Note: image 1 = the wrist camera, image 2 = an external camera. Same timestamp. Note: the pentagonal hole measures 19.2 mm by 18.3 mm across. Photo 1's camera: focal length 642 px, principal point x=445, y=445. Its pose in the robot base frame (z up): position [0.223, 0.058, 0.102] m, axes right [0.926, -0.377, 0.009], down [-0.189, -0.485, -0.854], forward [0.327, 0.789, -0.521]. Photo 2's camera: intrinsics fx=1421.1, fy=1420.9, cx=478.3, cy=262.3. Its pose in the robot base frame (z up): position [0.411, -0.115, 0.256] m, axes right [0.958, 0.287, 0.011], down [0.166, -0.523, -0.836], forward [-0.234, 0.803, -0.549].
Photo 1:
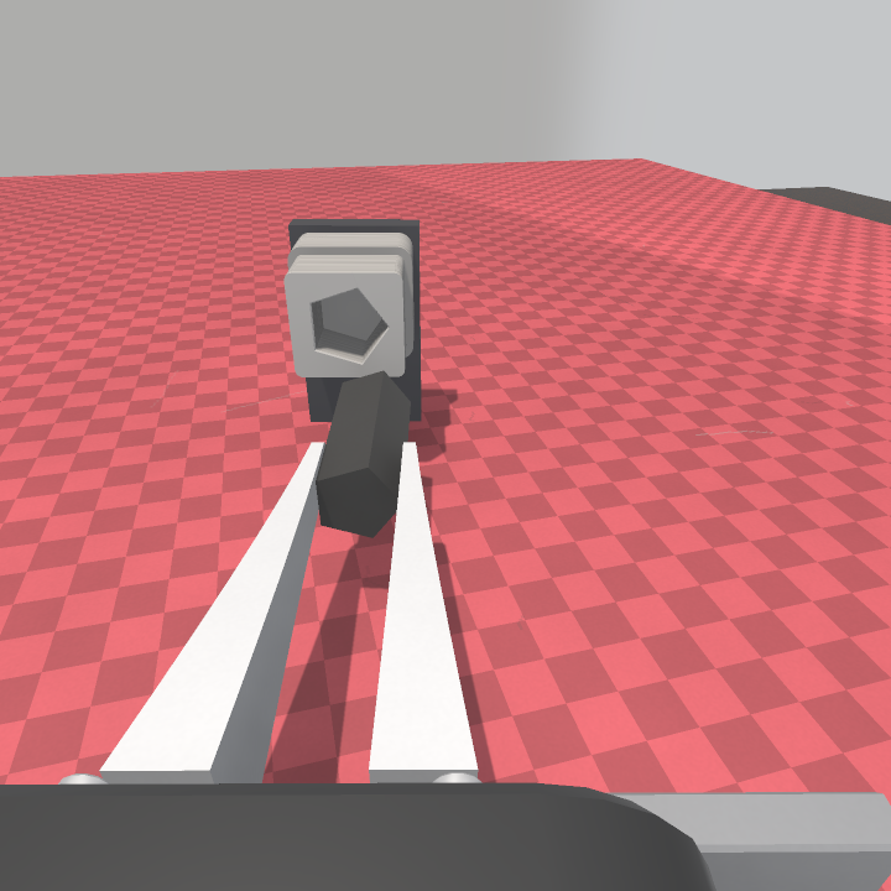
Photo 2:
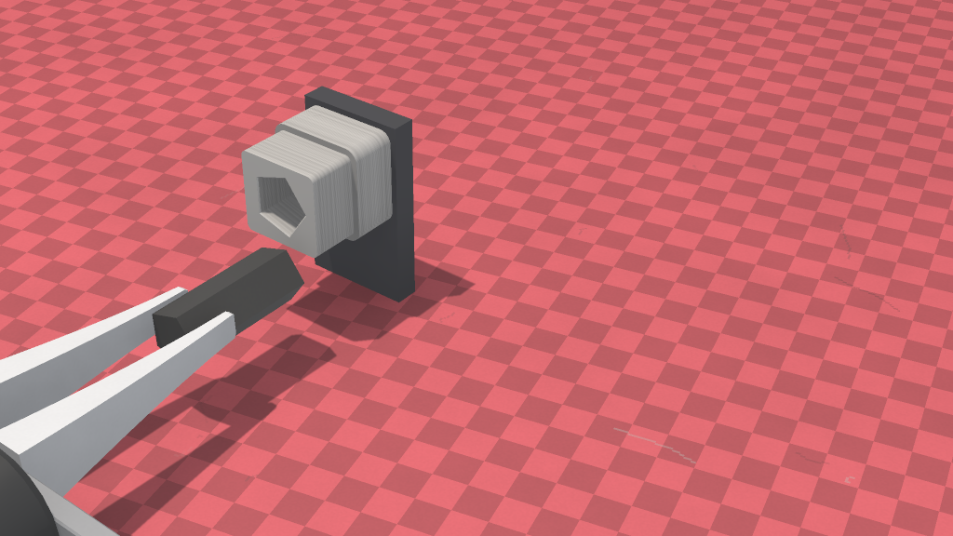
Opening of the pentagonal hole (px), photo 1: x=346, y=327
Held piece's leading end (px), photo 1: x=374, y=401
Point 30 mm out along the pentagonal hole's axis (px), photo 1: x=332, y=380
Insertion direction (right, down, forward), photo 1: [-0.03, -0.52, 0.85]
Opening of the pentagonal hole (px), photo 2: x=279, y=204
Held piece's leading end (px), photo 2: x=281, y=271
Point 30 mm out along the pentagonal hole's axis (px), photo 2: x=203, y=248
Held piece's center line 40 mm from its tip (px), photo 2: x=177, y=337
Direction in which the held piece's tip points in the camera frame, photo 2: [0.62, -0.44, 0.65]
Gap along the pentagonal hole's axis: 0.71 cm
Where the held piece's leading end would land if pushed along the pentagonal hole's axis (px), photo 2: x=298, y=260
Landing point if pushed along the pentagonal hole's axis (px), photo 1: x=375, y=389
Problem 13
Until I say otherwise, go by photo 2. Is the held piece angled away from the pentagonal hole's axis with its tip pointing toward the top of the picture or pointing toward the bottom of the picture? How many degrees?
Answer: Up, 0.1 degrees
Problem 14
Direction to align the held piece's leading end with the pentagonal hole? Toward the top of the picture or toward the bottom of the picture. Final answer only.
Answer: Up
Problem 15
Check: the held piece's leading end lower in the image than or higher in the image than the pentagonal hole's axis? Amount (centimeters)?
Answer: Lower, 1.69 cm
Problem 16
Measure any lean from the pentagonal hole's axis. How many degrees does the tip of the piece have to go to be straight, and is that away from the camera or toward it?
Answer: 1.8°, away from the camera
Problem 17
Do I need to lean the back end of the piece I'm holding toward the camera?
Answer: Yes.
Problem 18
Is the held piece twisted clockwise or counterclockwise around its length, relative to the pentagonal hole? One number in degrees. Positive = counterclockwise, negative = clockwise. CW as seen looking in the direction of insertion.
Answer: 0.0
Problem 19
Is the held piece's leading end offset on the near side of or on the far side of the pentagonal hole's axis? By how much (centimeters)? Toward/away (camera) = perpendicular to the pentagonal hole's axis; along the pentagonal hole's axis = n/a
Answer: Far side, 0.64 cm
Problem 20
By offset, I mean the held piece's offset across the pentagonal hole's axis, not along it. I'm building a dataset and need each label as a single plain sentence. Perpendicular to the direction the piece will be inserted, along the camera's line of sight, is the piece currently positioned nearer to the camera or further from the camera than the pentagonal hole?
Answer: It is positioned further from the camera.
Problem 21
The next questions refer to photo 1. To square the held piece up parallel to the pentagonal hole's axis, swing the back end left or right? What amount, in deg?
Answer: Right, 0.9 degrees
